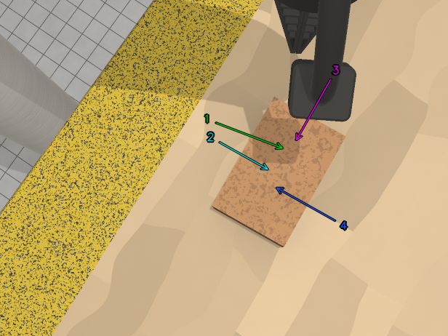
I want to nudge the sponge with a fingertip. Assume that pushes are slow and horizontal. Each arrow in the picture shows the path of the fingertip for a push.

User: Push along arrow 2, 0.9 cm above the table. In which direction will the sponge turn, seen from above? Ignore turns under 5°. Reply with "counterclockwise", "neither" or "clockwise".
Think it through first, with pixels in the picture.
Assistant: The push goes from [219, 142] to [267, 169].
In the picture, it goes mostly right.
The center of mass is at [278, 173].
The push's line passes through the center of mass.
Pushing right, through the center of mass, slides it with almost no turn.
Answer: neither
